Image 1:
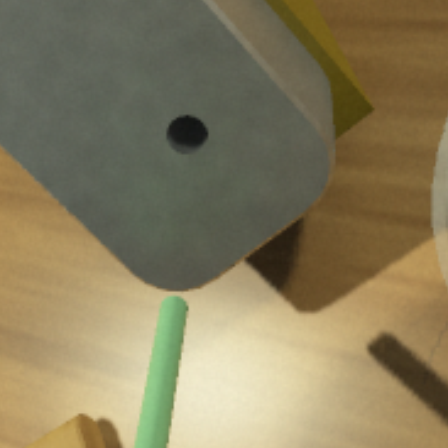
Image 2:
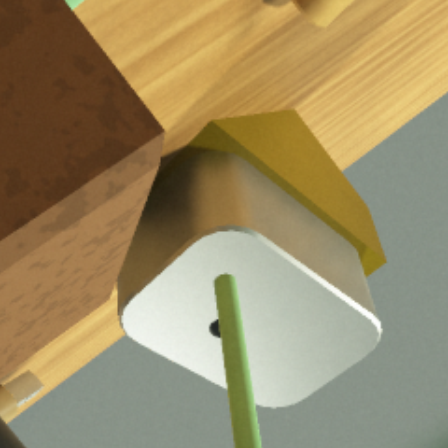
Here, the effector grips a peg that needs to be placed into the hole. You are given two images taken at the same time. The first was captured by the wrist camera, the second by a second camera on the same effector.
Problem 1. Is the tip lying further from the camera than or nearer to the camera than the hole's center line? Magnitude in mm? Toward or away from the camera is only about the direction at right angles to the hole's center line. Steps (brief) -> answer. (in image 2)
Image 2: tip at (224, 281), hole at (222, 328)
Image 1: tip at (174, 306), hole at (187, 135)
Let g be the gap along the axis, d the offset away from image 2's camera, and s the offset to the right in image 2
s ≈ 1.7 mm
In image 2 it looks -8.1 mm out along the axis: 0.73 g + 0.69 d = -8.1
In image 1 it looks 23.7 mm out along the axis: 0.41 g - 0.89 d + 0.22 s = 23.7
Solving: g = 9.5 mm, d = -21.8 mm
Answer: 21.8 mm nearer
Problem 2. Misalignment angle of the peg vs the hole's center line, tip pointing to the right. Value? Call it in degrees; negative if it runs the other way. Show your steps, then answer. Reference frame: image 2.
Tip at (224, 281)
30 mm back along its center line: (243, 415)
If it were straight, that would be at (245, 415)
The difference has a component of 2.0 px to the left
At about 6.51 px/mm, that's 2.0 / 6.51 = 0.3 mm
Its rear end leans asin(0.3 / 30) = 1° that way, so its tip points to the right
Answer: 1
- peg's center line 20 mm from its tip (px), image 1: (160, 389)
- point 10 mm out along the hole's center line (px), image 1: (180, 166)
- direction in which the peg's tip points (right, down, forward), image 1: [0.12, -0.61, 0.79]
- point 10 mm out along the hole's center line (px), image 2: (227, 364)
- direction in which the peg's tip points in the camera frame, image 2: [-0.12, -0.79, 0.60]
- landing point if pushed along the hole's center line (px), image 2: (219, 245)
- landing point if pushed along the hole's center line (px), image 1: (180, 272)
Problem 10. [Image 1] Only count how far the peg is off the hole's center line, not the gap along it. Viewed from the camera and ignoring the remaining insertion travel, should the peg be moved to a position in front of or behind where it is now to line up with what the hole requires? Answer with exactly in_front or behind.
in_front
